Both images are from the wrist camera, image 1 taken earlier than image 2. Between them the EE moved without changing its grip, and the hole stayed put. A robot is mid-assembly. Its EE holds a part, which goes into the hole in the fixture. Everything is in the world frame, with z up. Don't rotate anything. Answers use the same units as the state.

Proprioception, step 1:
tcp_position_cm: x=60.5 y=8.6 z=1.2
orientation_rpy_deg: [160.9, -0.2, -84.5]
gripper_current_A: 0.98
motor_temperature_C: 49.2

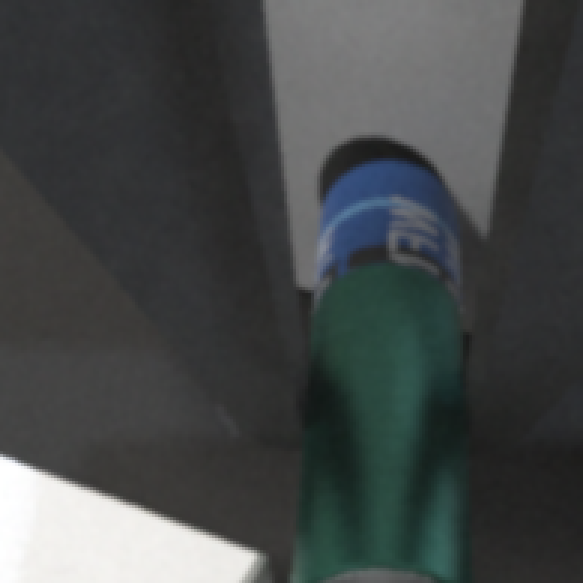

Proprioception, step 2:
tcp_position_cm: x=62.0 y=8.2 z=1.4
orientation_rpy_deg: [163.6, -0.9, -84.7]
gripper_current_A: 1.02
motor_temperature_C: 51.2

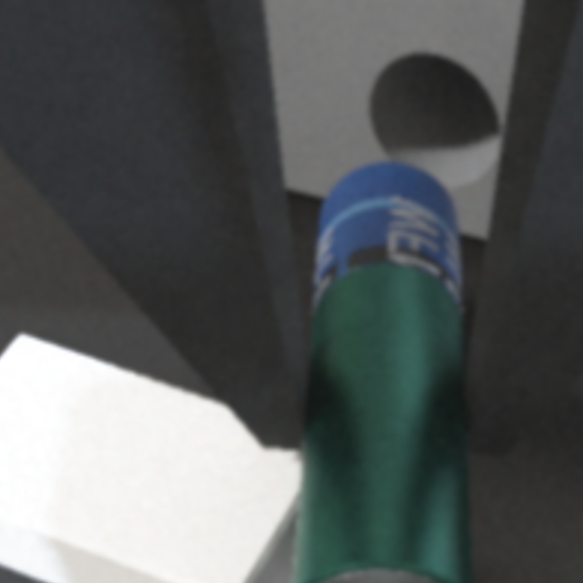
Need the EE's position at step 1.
x=60.5 y=8.6 z=1.2
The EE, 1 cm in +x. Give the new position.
x=63.0 y=8.2 z=1.4
